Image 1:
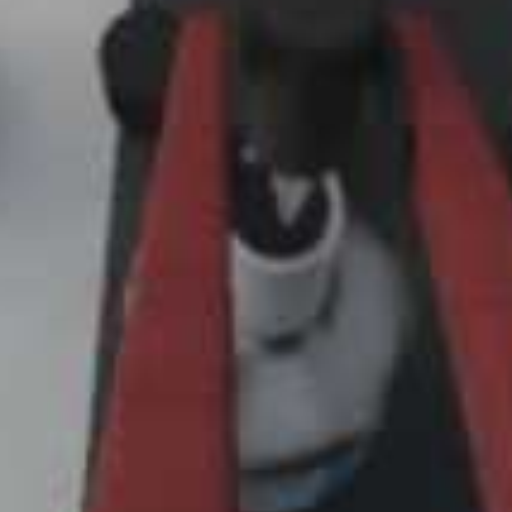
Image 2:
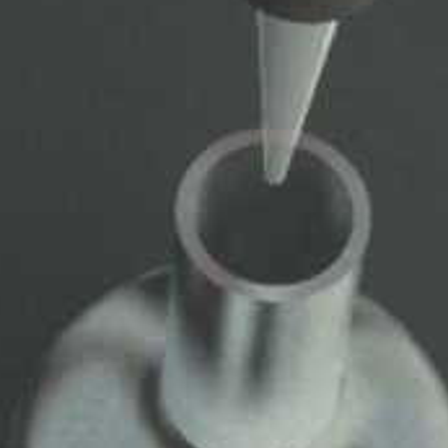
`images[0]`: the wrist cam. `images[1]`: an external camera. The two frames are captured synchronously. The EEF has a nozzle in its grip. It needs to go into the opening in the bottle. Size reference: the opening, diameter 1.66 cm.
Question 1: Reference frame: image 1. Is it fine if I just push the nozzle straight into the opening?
Yes. It's lined up and straight, so guide it straight in.
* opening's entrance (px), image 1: (279, 205)
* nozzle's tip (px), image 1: (287, 218)
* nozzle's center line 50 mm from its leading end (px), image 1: (301, 102)
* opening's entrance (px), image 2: (273, 213)
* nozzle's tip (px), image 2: (274, 176)
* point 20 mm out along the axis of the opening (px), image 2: (286, 120)
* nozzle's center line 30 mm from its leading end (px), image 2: (295, 28)
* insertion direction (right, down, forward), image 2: [-0.02, 0.45, 0.89]
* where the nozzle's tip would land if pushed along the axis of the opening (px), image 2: (272, 187)
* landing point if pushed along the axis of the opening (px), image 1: (286, 223)
